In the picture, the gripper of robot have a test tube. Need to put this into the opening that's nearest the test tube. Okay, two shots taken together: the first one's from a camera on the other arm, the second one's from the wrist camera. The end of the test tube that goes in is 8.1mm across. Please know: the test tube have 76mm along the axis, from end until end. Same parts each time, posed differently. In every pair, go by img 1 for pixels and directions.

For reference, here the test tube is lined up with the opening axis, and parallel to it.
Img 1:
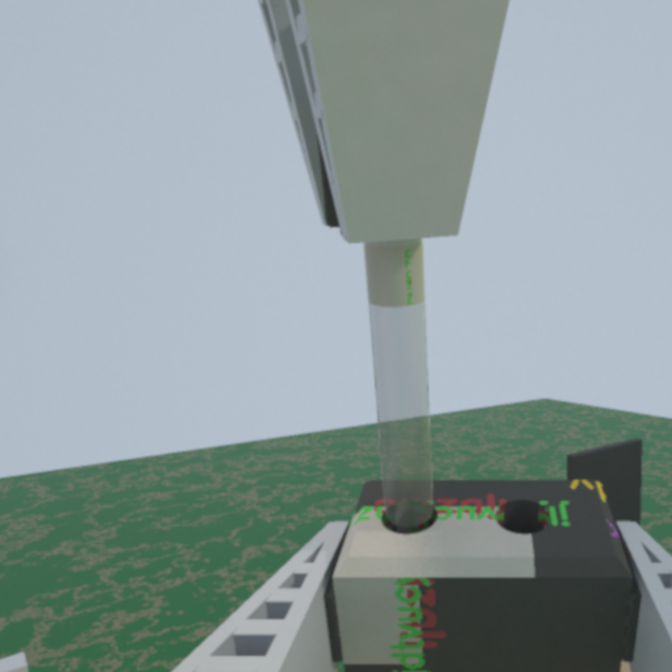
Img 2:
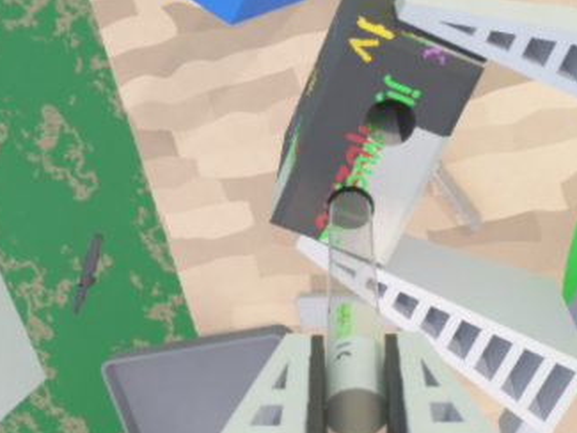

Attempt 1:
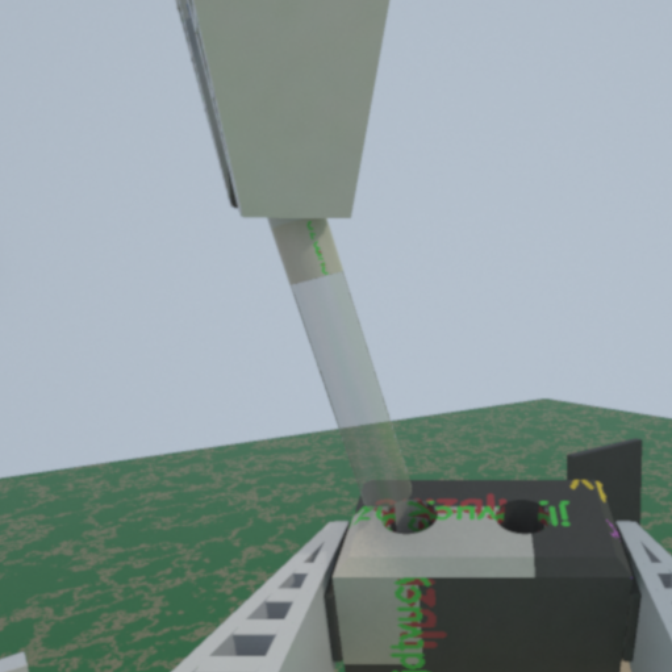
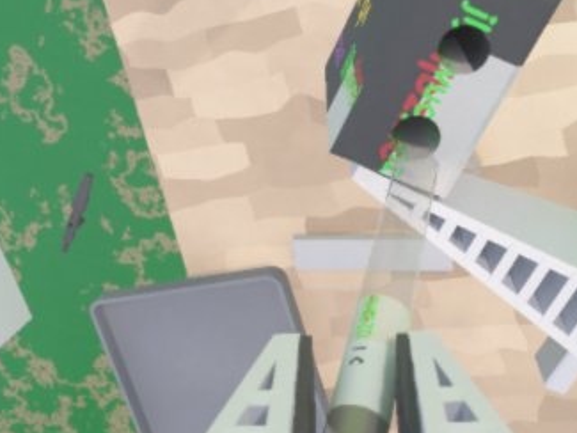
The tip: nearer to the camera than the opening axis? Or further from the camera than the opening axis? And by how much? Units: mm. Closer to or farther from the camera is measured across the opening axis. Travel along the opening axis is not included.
nearer, 1 mm
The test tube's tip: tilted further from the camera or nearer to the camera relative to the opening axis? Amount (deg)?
nearer, 11.7 degrees
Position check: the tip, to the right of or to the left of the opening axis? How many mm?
left, 3 mm
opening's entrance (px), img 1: (409, 516)
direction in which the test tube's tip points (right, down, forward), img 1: [0.26, 0.94, 0.23]

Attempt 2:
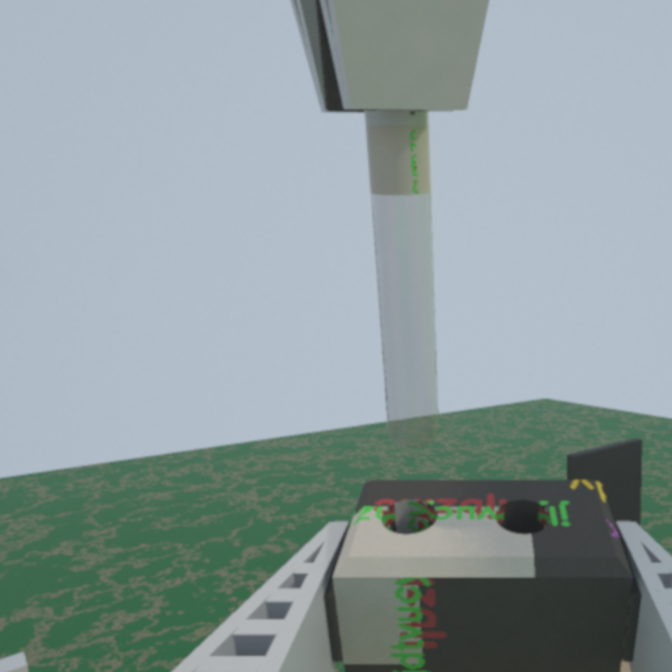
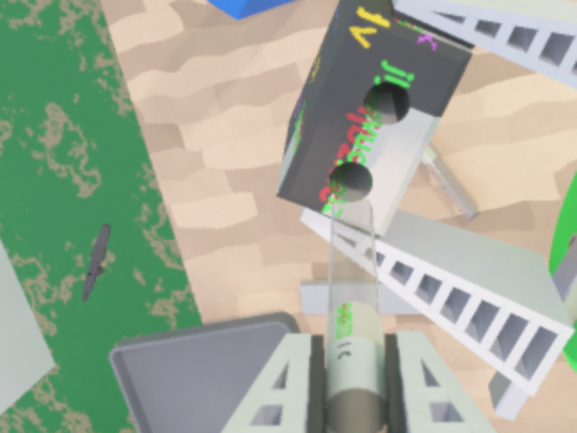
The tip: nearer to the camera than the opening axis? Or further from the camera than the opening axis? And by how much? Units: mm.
0 mm
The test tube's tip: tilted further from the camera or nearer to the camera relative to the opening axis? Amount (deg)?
nearer, 0.2 degrees
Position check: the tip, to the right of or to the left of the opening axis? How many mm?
right, 1 mm
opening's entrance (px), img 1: (409, 516)
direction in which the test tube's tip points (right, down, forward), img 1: [0.00, 0.92, 0.39]

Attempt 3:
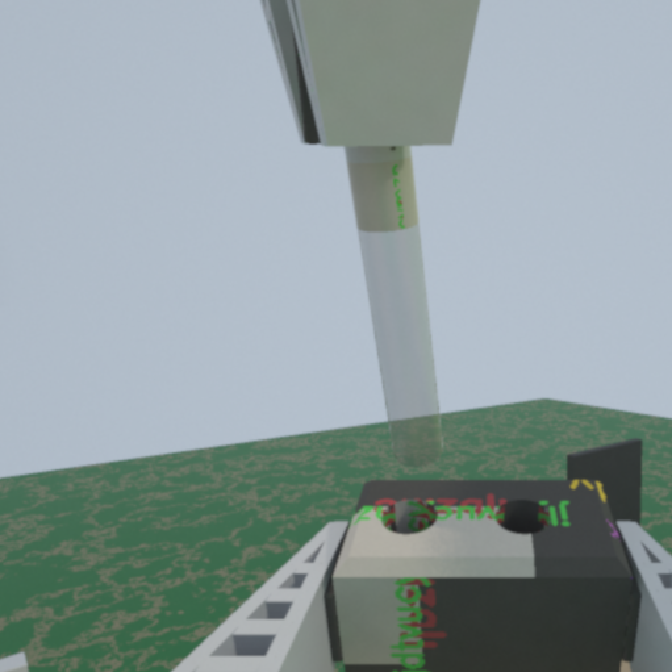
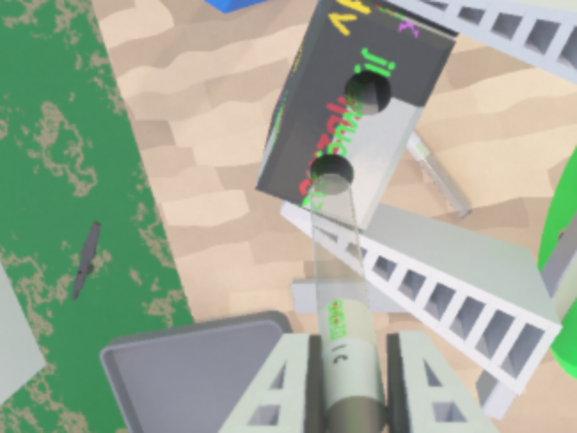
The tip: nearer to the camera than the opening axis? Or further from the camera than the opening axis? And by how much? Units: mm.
further, 1 mm
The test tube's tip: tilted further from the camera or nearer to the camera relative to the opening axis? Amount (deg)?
further, 5.2 degrees
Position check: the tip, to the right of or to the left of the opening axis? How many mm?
right, 2 mm
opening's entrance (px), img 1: (409, 516)
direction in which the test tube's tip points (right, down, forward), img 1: [0.06, 0.88, 0.48]

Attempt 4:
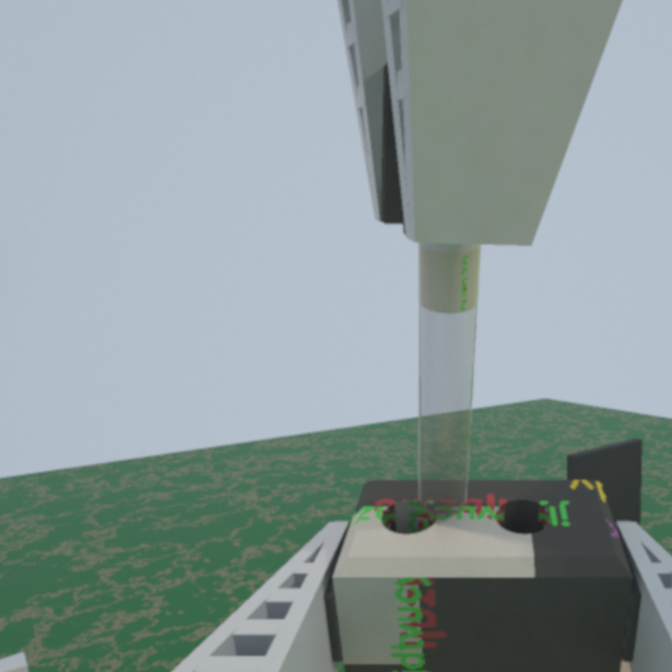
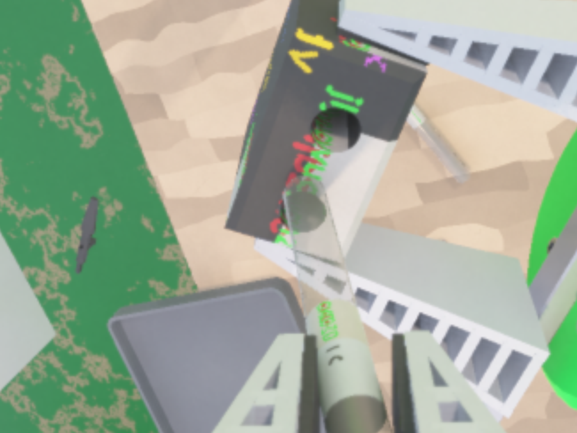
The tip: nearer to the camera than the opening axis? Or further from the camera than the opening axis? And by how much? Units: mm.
further, 1 mm
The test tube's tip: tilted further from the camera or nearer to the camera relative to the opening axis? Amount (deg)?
further, 8.5 degrees
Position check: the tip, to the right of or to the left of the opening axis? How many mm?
right, 6 mm
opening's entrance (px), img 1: (409, 516)
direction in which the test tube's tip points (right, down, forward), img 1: [-0.05, 0.86, 0.52]

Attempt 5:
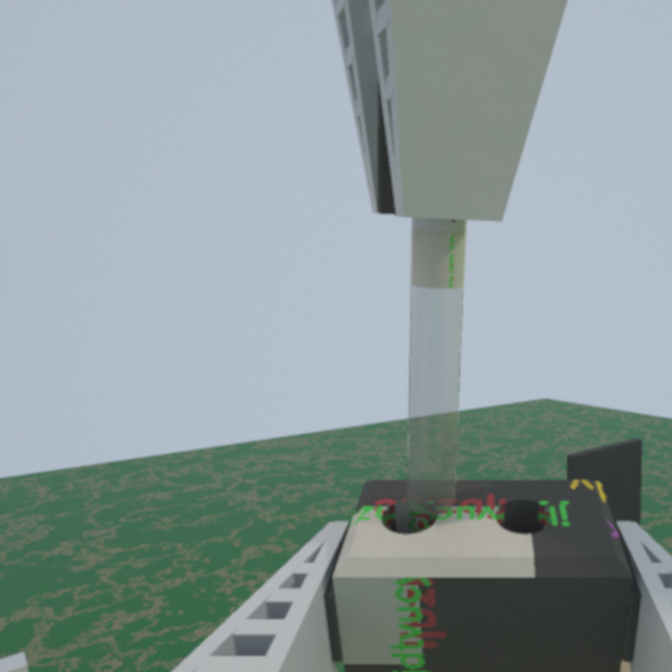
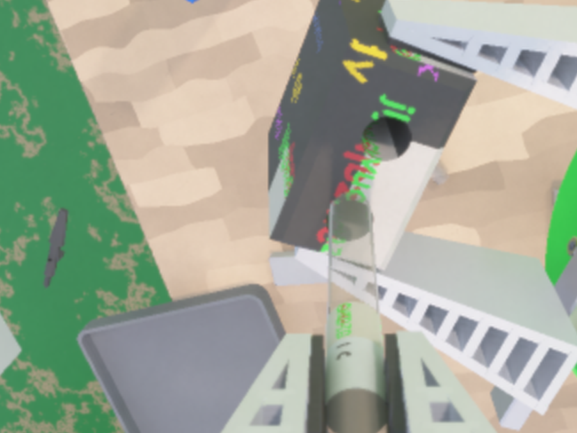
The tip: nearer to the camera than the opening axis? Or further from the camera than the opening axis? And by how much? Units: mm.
further, 1 mm
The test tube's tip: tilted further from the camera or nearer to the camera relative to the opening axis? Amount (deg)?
nearer, 6.1 degrees
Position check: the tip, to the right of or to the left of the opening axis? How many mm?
right, 4 mm
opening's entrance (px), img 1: (409, 516)
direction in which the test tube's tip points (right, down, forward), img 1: [-0.05, 0.96, 0.28]
